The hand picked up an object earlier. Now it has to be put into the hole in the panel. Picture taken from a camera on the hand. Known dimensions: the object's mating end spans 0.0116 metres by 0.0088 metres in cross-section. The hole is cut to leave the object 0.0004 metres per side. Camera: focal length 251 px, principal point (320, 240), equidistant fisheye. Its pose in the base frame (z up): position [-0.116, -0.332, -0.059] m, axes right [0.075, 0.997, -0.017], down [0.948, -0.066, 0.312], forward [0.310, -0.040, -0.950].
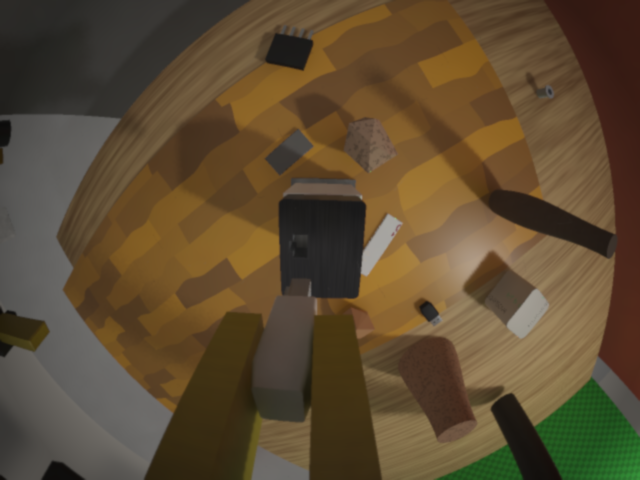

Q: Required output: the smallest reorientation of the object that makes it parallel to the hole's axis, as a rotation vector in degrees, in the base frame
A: [-1, 0, 0]
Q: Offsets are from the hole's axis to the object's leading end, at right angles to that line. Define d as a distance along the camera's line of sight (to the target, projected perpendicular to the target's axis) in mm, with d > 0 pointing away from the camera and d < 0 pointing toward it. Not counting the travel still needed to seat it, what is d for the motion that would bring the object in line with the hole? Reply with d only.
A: -2.1
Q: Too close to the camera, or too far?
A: Too far.
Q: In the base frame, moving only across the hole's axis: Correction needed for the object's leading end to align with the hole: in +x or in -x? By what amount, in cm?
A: -x, 0.34 cm
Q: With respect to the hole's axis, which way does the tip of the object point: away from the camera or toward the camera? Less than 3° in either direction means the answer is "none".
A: none
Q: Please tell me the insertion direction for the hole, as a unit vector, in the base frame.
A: [0.00, 0.00, -1.00]
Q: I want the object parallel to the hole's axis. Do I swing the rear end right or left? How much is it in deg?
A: Right, 1°
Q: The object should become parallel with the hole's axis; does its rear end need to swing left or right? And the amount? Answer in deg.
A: Right, 1°
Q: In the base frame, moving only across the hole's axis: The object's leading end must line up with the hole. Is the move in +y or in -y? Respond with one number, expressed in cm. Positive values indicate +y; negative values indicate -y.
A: -0.40
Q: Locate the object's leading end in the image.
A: (301, 292)
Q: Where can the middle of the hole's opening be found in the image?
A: (300, 246)
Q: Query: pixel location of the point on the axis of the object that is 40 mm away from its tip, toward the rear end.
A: (285, 376)
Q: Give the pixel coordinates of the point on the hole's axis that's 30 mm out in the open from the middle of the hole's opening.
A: (293, 271)
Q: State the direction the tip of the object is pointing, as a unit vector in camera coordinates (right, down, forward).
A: [0.04, -0.31, 0.95]
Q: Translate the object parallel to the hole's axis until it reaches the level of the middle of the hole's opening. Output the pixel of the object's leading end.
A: (308, 252)
